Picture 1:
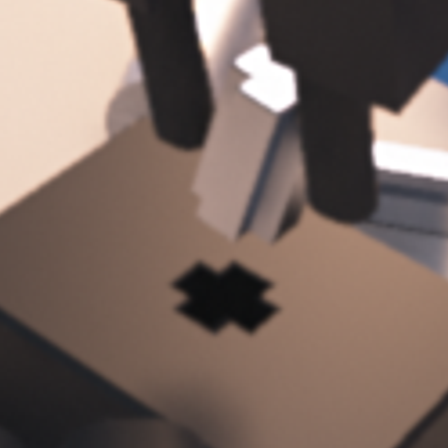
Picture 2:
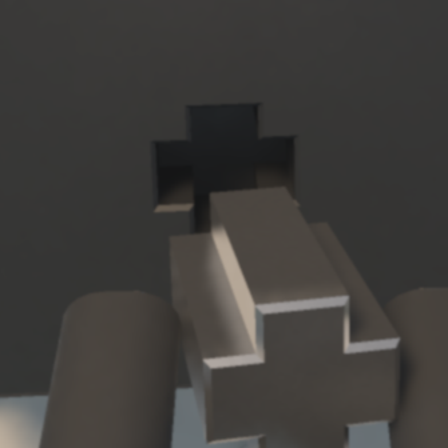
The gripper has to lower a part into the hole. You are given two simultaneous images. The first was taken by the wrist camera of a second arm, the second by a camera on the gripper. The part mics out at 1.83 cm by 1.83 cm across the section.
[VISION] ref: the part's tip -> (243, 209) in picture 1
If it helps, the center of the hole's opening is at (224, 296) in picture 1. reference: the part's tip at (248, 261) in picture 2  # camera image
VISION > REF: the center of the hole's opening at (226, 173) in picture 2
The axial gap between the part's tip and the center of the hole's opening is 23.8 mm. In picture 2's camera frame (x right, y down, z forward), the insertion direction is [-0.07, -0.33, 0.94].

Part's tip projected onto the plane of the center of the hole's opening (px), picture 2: (238, 181)

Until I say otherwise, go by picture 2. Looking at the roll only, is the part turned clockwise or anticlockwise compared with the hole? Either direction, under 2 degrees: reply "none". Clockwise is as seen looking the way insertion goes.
none
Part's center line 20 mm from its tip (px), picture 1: (272, 125)

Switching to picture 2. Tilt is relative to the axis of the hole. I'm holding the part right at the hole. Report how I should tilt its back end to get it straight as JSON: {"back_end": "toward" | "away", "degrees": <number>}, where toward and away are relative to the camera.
{"back_end": "away", "degrees": 2}

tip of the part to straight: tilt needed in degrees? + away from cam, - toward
-2°
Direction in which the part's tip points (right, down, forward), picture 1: [-0.15, 0.74, 0.65]
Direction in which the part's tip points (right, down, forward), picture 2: [-0.18, -0.27, 0.95]

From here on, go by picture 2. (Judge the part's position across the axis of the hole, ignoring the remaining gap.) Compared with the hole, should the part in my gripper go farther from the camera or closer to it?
It should go closer to the camera.

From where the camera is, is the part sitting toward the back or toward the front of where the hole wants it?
back
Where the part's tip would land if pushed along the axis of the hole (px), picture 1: (227, 304)

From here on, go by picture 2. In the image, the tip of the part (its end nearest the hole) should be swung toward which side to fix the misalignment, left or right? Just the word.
right

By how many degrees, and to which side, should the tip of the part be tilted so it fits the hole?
7° to the right
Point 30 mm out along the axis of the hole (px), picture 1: (244, 176)
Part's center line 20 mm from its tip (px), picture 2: (282, 342)
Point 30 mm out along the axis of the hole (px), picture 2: (236, 277)

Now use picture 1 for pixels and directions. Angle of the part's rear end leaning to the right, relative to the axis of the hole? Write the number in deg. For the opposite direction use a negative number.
7

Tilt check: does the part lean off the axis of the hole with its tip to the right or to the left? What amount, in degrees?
Left, 7 degrees

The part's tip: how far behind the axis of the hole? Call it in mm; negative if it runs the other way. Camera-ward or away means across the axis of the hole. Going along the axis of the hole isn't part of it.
-1.9
